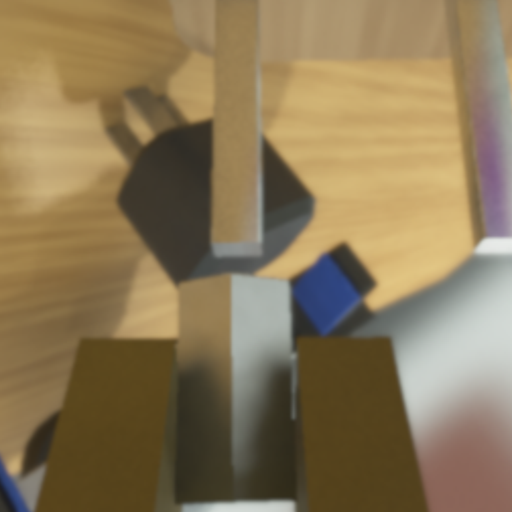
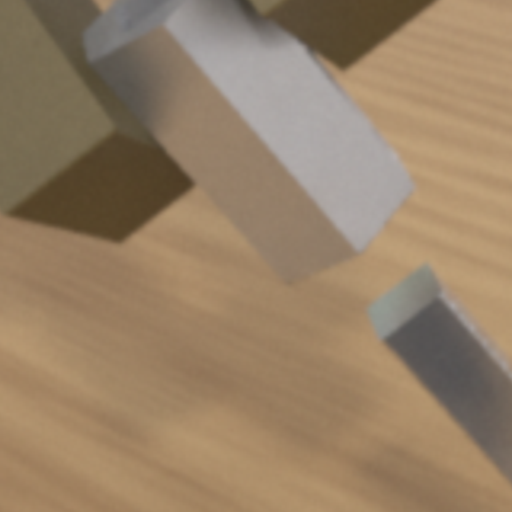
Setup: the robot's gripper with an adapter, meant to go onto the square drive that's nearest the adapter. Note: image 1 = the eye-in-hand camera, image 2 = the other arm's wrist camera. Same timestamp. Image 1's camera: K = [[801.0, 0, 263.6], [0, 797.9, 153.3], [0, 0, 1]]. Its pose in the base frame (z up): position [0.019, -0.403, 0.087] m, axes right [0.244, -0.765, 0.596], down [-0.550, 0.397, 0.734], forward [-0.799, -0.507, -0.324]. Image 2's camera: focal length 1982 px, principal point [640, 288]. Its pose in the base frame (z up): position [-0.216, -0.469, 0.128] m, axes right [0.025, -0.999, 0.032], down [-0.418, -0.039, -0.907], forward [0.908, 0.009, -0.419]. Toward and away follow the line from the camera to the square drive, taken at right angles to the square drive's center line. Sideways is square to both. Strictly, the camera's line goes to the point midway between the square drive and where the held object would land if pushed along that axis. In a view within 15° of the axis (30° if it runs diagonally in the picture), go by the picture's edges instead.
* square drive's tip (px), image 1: [237, 249]
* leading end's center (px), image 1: [235, 287]
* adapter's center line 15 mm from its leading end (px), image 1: [236, 416]
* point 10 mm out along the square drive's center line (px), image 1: [237, 326]
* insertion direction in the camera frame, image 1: [-0.01, -0.92, 0.40]
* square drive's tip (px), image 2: [403, 300]
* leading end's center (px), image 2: [344, 220]
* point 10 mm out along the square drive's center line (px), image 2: [327, 214]
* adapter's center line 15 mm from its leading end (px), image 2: [228, 84]
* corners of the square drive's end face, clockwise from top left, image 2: [366, 308], [427, 261], [442, 292], [379, 341]
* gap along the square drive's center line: 6 mm
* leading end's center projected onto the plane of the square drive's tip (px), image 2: [391, 274]
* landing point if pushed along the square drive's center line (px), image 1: [235, 237]
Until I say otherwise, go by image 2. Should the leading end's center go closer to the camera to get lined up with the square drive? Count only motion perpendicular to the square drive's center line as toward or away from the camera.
yes
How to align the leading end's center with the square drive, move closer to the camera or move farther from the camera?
closer
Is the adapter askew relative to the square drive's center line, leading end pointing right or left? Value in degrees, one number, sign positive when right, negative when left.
-1
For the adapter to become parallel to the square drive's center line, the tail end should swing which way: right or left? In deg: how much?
1° left
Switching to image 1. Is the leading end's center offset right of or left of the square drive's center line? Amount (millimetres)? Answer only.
0 mm
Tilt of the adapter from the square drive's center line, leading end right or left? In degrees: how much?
1° left
